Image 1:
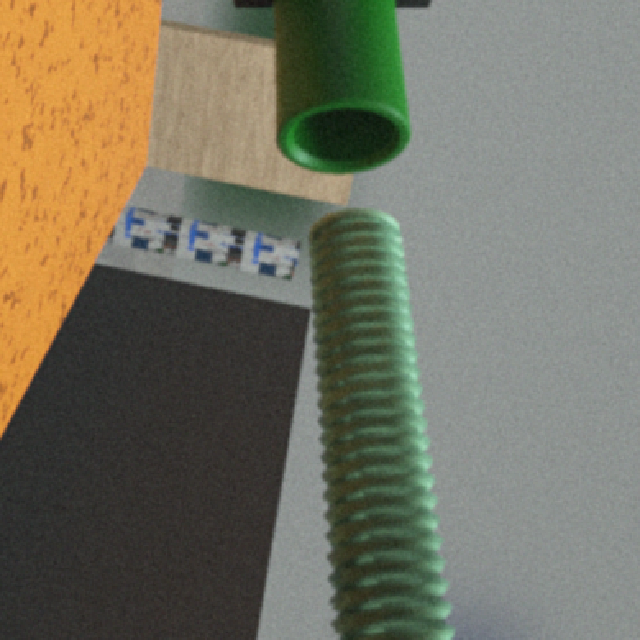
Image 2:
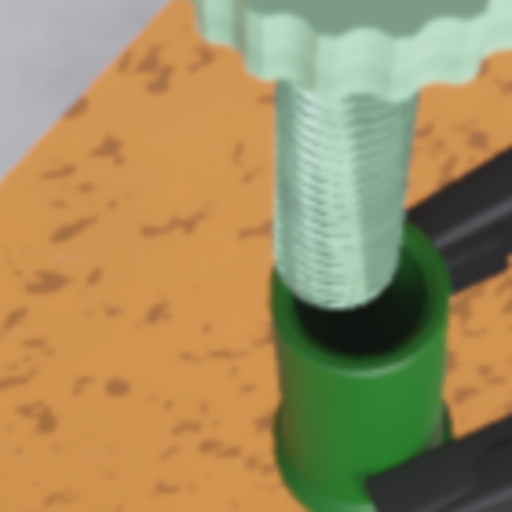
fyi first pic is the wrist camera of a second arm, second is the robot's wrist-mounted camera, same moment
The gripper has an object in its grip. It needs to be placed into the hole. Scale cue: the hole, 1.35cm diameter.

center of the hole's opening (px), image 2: (359, 288)
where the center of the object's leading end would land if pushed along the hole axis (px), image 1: (348, 151)
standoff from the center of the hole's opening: 12.0 mm
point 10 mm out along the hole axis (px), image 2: (358, 244)
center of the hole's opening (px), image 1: (343, 140)
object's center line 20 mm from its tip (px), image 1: (368, 386)
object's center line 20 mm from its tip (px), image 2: (343, 147)
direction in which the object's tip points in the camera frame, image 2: [0.00, 0.54, 0.84]
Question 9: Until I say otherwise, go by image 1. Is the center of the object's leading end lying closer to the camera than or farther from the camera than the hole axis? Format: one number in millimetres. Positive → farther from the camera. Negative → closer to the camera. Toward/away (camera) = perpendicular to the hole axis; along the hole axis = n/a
2.6
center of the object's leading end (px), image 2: (335, 251)
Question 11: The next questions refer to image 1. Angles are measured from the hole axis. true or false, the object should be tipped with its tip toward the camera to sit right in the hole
true
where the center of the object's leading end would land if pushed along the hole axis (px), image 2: (338, 304)
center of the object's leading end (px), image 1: (353, 231)
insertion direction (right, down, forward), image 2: [0.05, 0.54, 0.84]
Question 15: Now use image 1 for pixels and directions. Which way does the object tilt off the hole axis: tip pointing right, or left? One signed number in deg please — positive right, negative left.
-1
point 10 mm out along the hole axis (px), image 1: (348, 207)
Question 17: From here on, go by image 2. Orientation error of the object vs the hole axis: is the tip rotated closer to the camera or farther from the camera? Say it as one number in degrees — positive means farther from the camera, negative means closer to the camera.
0
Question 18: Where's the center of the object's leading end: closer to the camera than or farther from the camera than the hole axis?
closer
